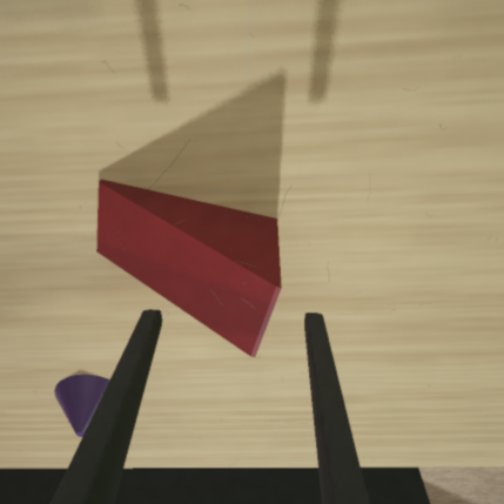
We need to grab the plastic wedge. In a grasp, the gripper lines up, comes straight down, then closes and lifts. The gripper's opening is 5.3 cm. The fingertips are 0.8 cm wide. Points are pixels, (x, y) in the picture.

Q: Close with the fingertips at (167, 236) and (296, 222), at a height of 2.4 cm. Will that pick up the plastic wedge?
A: No
